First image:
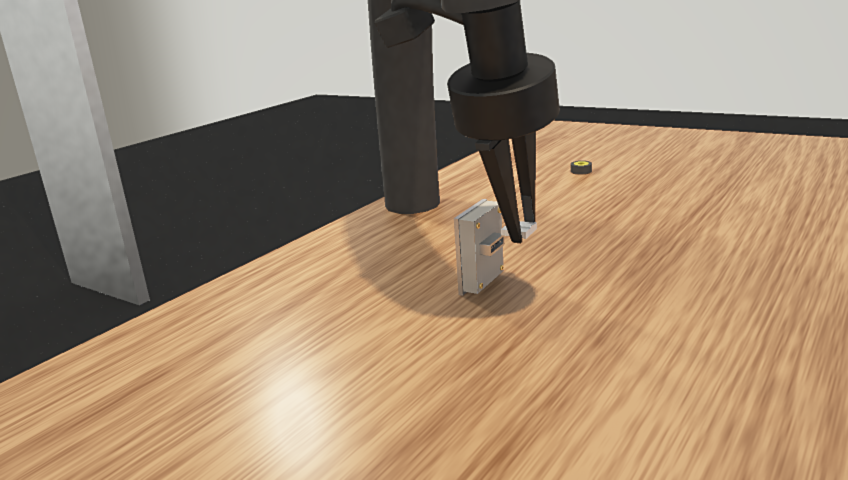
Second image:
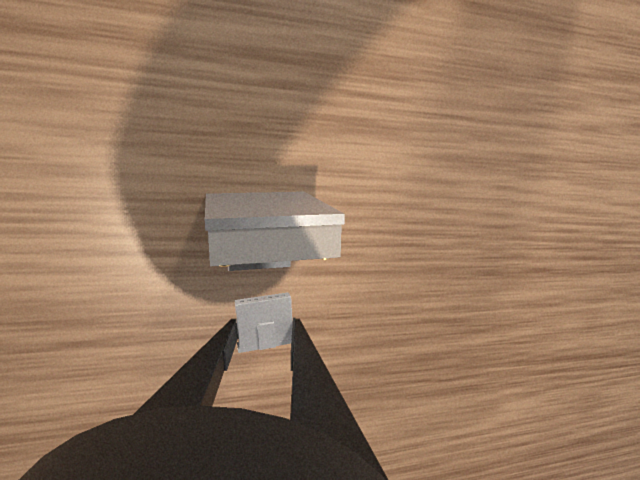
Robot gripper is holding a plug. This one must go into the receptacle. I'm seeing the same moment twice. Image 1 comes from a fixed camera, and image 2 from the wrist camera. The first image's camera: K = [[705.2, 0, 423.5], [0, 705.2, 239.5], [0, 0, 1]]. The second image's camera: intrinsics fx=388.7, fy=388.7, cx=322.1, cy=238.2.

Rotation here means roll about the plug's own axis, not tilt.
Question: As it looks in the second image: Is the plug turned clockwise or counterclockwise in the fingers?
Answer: Counterclockwise
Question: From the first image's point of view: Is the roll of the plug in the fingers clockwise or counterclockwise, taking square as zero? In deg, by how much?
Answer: Clockwise, 14°
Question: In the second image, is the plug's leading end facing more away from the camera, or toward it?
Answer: Toward
